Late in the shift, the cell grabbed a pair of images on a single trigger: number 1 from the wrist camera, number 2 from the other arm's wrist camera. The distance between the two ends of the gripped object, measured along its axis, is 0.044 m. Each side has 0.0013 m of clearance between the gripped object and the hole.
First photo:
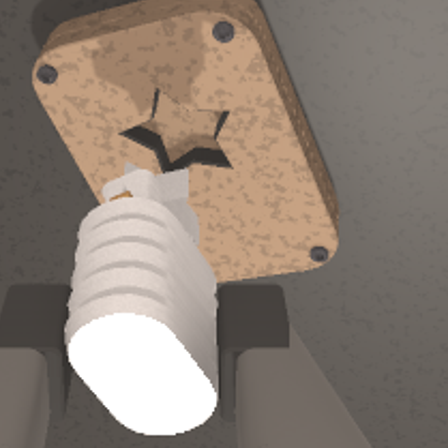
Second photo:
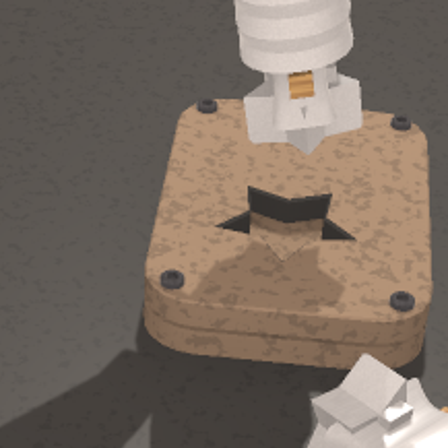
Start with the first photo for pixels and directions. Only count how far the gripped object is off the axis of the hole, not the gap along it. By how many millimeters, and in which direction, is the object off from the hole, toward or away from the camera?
1.1 mm toward the camera
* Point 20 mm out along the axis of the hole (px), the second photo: [296, 124]
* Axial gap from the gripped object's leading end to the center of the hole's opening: 20.9 mm
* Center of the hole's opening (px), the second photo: [286, 220]
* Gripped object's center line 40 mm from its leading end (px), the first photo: [144, 355]
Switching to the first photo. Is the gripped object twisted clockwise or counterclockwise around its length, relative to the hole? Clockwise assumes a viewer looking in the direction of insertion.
Counterclockwise
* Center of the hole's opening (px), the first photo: [180, 137]
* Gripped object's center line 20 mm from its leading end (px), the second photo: [293, 20]
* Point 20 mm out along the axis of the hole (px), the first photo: [163, 201]
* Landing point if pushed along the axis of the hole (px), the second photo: [294, 228]
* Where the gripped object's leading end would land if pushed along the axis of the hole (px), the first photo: [170, 130]
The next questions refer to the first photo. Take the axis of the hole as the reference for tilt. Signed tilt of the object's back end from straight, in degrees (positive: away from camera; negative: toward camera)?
-7°
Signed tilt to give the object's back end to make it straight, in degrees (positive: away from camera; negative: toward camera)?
+7°
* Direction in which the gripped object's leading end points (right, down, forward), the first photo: [0.00, -0.50, 0.87]
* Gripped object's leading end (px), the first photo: [151, 197]
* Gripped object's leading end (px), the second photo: [304, 126]
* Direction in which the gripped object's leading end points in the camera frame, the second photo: [0.15, 0.72, 0.68]
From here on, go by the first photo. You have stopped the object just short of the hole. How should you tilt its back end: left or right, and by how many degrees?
Left, 8°
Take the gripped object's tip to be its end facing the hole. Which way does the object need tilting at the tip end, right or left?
Right
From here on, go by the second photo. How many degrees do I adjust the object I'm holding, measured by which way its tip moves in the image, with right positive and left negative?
-11°
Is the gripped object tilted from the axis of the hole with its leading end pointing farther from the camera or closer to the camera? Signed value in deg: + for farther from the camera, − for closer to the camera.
1
